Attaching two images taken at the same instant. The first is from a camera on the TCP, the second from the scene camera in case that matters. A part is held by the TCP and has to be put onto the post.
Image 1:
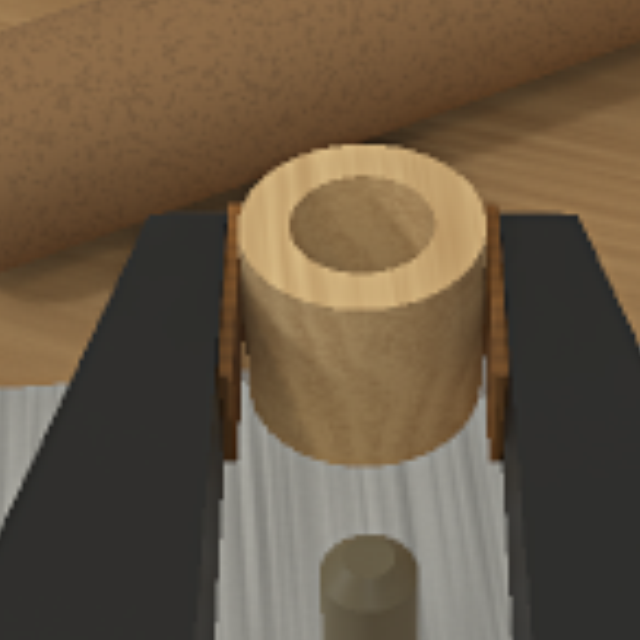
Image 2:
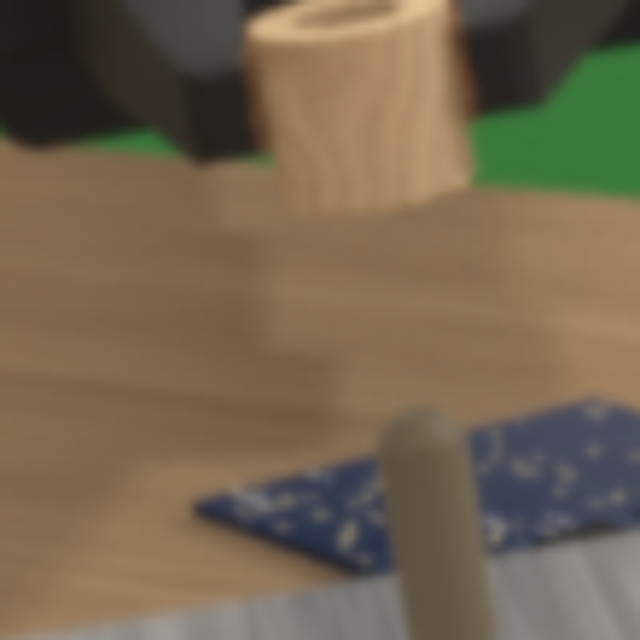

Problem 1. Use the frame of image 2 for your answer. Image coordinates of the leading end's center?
(377, 187)
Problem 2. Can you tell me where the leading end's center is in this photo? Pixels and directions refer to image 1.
(365, 383)
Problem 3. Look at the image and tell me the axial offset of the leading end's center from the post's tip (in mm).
20.5 mm
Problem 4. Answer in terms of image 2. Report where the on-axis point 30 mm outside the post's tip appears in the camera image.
(360, 83)
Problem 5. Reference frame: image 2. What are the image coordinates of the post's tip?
(415, 415)
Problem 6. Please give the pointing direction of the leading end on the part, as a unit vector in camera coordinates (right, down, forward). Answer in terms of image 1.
[0.01, 0.72, 0.70]
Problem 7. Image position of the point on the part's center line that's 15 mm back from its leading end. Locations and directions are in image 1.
(362, 229)
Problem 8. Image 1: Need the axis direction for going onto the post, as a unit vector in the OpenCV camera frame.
[0.02, 0.72, 0.70]
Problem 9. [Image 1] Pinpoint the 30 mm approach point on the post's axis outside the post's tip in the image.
(363, 282)
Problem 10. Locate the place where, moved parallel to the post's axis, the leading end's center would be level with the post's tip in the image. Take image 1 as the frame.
(368, 563)
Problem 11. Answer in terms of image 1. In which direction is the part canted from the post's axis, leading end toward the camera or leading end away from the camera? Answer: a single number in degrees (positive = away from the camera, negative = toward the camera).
0
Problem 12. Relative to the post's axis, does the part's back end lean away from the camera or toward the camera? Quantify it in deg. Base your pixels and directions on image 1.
0°
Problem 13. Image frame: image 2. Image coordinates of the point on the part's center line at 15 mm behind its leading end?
(349, 19)
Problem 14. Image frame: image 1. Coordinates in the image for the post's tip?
(368, 557)
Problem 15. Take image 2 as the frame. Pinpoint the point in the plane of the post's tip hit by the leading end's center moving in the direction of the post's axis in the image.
(415, 412)
